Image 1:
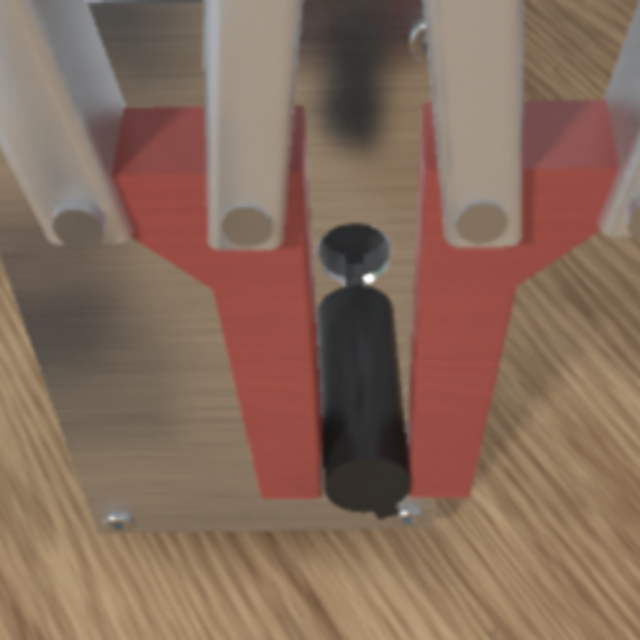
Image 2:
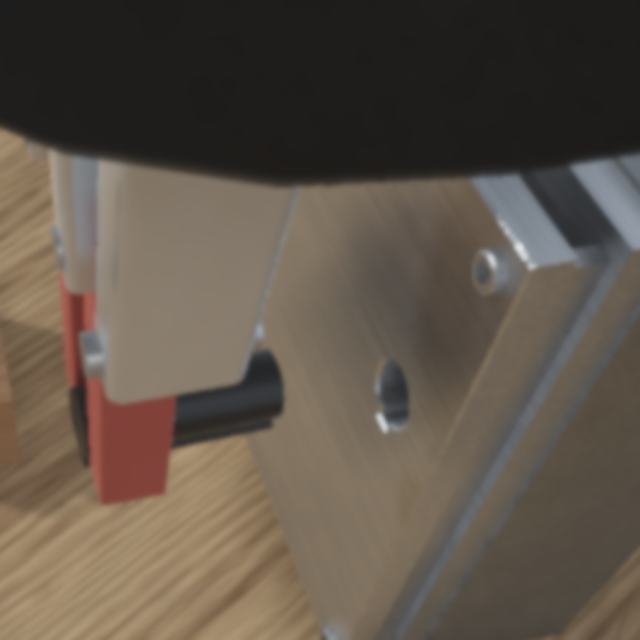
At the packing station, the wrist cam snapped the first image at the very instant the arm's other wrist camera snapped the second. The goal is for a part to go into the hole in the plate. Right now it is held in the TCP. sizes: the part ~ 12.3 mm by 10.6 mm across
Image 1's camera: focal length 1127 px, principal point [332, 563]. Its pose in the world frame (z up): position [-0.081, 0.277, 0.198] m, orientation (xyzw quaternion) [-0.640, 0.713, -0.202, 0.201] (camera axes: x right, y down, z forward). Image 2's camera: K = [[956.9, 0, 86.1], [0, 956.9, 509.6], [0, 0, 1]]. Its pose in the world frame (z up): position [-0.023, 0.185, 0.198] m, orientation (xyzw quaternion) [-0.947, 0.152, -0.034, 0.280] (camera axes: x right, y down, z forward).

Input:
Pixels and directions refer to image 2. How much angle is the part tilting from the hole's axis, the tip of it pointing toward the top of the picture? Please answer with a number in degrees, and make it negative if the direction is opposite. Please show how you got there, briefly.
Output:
Tip at [270, 383]
20 mm back along its center line: [141, 409]
If it were straight, that would be at [140, 407]
The difference has a component of 2.6 px toward the bottom of the picture
At about 6.85 px/mm, that's 2.6 / 6.85 = 0.4 mm
Its rear end leans asin(0.4 / 20) = 1° that way, so its tip points toward the top of the picture
=> 1
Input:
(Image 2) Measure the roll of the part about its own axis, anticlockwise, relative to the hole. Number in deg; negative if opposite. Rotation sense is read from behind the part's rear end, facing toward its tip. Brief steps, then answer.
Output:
Across its tip, its midline runs from [269, 419] to [270, 345]
Matched to the hole, that would run from [264, 409] to [277, 355]
So it's rolled about 22° anticlockwise
=> 22
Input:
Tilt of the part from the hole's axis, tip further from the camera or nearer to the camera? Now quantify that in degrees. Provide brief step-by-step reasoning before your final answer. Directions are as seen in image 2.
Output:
Tip at [270, 383]
20 mm back along its center line: [141, 409]
If it were straight, that would be at [140, 407]
The difference has a component of 0.9 px nearer to the camera
At about 1.18 px/mm, that's 0.9 / 1.18 = 0.8 mm
Its rear end leans asin(0.8 / 20) = 2° that way, so its tip points further from the camera
=> 2° further
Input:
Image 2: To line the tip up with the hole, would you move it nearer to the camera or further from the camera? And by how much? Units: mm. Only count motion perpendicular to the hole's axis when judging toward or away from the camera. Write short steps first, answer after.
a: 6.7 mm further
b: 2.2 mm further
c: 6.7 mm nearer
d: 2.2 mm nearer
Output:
Image 2: tip at [270, 383], hole at [391, 394]
Image 1: tip at [355, 314], hole at [354, 254]
Let g be the gap along the axis, d the offset away from image 2's camera, and s the offset downward in image 2
s ≈ -5.0 mm
In image 2 it looks 16.7 mm out along the axis: 0.91 g + 0.41 d + 0.01 s = 16.7
In image 1 it looks 0.0 mm across the axis (right is positive): -0.6 d + 0.8 s = 0.0
Solving: g = 21.4 mm, d = -6.7 mm
=> a
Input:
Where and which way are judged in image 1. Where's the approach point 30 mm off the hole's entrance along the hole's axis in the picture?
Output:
[356, 404]
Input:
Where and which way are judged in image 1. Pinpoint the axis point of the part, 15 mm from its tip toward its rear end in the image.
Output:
[361, 396]
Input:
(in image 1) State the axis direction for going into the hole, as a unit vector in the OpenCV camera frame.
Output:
[0.00, -0.84, 0.55]
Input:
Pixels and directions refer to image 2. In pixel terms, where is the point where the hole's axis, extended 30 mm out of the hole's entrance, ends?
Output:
[209, 428]
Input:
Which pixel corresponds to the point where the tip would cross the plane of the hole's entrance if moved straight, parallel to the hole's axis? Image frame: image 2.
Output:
[405, 358]
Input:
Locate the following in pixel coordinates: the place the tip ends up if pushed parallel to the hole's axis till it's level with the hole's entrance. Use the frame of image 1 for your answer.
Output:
[353, 209]
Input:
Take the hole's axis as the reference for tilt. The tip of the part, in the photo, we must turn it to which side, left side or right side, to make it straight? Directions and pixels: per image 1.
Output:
right
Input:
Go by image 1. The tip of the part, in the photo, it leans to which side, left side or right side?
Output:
left
